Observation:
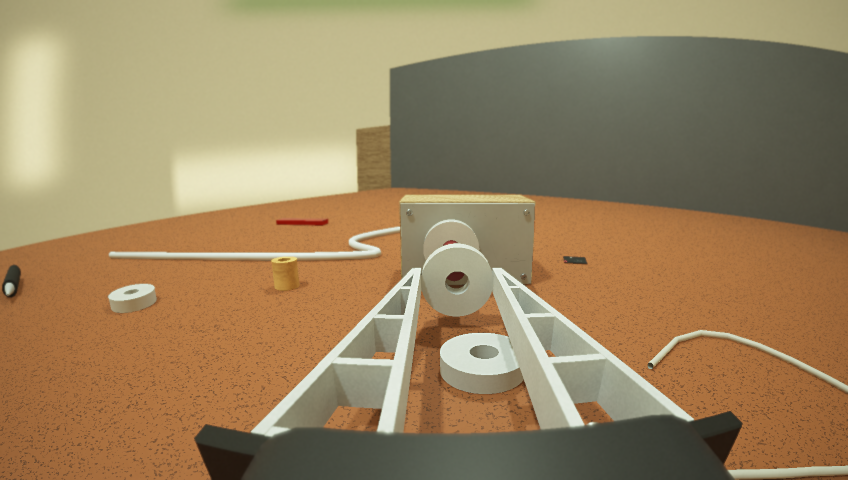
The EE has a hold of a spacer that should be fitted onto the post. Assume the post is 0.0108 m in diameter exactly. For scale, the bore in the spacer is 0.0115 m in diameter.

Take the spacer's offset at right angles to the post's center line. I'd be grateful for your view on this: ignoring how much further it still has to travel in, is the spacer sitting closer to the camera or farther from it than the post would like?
farther
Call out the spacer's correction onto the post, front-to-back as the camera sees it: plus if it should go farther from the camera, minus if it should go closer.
-3.0 mm
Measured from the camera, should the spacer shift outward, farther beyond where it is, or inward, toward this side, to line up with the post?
Inward
